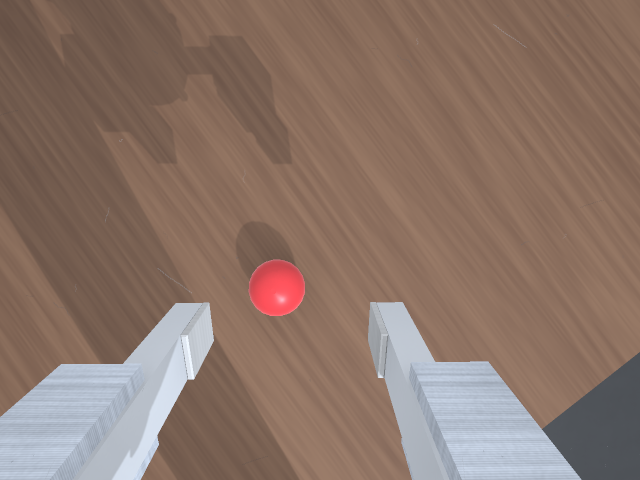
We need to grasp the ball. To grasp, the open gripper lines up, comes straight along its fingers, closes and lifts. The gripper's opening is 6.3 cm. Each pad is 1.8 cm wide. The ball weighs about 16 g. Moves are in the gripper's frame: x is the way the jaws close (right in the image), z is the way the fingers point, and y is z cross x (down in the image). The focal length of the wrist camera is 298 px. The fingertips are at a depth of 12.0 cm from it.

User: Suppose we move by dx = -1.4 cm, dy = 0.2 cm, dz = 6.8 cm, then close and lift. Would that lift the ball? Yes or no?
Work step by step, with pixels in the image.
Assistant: Open fingertips: (225, 262) and (327, 262)
Their height above the table: 3.0 cm
Way in: clear.
The fingers overlap it by 0.9 cm from their tips.
They meet a corner or a slope.
That's too steep for friction to hold.
Answer: No

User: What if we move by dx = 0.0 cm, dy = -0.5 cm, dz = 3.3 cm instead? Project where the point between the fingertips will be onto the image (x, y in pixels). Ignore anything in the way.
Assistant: (295, 274)

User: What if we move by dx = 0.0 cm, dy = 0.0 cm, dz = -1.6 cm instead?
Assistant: (287, 346)

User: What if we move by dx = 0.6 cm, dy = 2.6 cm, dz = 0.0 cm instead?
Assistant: (305, 373)

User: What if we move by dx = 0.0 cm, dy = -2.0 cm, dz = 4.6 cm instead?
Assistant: (296, 239)

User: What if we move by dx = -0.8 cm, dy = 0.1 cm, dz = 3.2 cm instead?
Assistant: (279, 288)

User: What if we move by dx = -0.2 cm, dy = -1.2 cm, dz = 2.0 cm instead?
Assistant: (288, 272)

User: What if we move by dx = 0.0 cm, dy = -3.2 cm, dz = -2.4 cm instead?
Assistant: (281, 273)
